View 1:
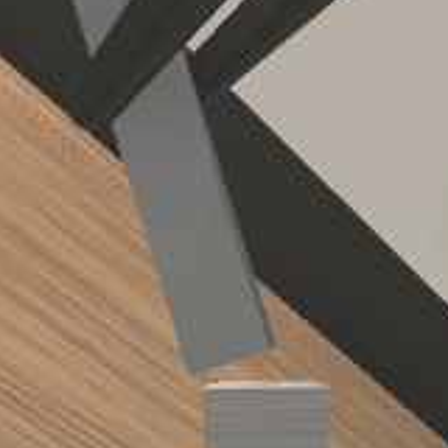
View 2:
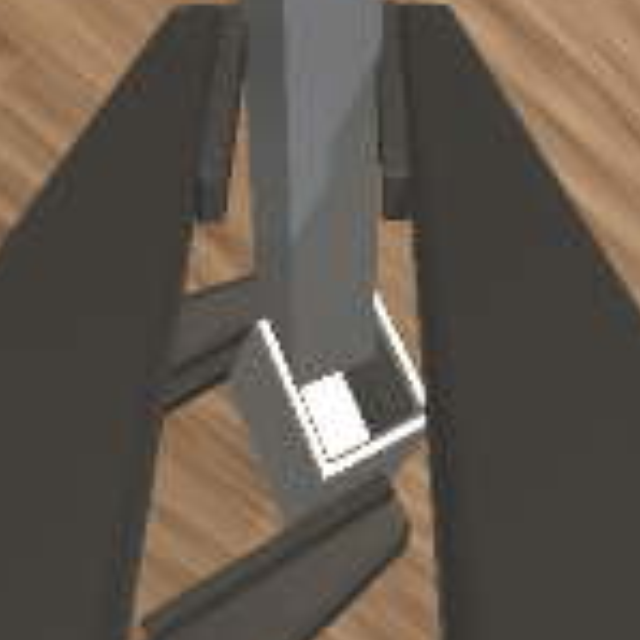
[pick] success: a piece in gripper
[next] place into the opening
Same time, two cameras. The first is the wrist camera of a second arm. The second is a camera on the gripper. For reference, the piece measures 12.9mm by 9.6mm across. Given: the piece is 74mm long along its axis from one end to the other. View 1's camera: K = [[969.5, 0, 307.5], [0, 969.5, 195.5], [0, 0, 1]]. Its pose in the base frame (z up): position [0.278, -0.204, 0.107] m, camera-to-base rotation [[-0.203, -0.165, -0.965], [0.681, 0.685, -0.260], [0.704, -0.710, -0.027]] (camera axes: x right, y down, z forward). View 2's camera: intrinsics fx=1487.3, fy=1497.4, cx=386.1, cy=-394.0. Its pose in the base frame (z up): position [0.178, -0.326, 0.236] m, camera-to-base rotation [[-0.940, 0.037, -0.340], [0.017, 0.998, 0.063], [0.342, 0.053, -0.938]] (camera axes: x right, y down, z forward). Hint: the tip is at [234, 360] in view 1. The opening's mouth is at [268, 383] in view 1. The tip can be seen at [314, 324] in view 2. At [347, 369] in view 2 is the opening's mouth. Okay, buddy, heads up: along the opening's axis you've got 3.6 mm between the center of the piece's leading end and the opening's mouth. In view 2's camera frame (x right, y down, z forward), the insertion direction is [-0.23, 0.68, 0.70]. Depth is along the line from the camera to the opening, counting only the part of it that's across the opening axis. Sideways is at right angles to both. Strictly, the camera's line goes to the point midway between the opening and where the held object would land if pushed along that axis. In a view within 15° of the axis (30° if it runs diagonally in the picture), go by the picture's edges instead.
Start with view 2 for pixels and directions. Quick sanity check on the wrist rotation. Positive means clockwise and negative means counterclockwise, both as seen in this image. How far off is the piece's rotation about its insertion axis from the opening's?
5°
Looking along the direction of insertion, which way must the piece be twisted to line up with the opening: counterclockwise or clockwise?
counterclockwise
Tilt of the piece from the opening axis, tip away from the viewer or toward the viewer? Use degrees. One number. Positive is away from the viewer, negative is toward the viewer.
-6
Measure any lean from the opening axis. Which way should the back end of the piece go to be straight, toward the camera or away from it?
Toward the camera, by 6°.
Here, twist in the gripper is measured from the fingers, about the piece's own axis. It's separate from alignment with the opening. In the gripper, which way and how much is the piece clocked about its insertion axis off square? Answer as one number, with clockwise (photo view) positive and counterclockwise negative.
-23°
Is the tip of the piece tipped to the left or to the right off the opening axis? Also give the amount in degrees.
17° right
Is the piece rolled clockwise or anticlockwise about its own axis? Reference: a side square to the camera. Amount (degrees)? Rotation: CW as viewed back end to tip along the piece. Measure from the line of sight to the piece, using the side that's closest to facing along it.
21° anticlockwise
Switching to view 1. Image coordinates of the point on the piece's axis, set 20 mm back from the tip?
[195, 237]
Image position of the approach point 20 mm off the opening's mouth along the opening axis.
[269, 256]
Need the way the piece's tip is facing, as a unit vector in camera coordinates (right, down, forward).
[0.31, 0.95, -0.09]
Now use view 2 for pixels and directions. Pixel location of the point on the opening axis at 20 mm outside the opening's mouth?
[386, 308]
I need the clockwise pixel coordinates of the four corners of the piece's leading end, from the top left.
[255, 292], [331, 262], [375, 357], [295, 390]
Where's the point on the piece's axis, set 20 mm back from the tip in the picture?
[312, 212]
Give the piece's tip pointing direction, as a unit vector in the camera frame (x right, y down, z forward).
[-0.01, 0.85, 0.53]
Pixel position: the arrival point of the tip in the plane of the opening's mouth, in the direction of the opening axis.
[308, 334]
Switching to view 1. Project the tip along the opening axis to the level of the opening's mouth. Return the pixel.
[233, 383]
